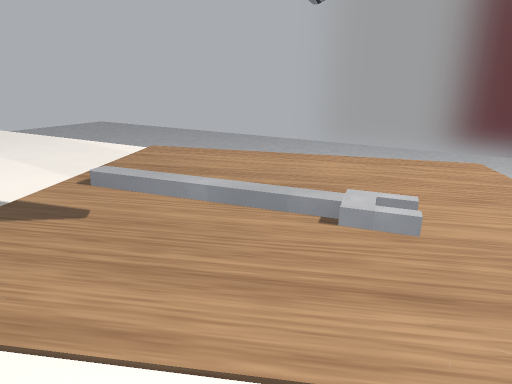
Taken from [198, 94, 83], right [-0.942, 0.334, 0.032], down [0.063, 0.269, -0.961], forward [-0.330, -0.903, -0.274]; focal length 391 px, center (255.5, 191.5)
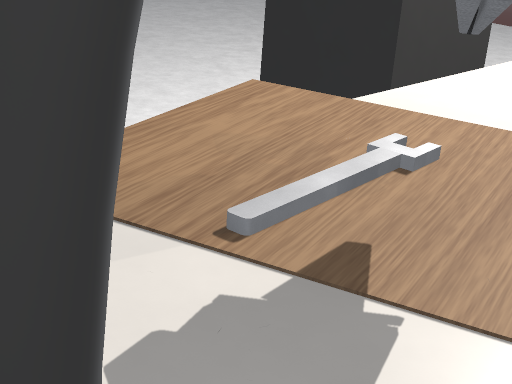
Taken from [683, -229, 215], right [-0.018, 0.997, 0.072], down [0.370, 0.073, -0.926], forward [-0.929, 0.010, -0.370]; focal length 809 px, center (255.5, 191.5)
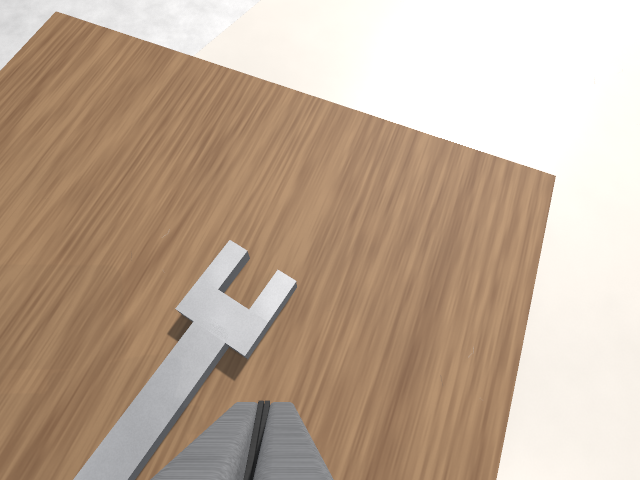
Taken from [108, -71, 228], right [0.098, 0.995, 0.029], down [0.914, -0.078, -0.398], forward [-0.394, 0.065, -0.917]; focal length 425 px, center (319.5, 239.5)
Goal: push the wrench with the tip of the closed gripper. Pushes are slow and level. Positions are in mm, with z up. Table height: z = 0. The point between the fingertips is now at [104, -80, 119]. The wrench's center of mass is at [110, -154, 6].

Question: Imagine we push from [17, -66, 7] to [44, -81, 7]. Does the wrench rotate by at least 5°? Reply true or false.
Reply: false
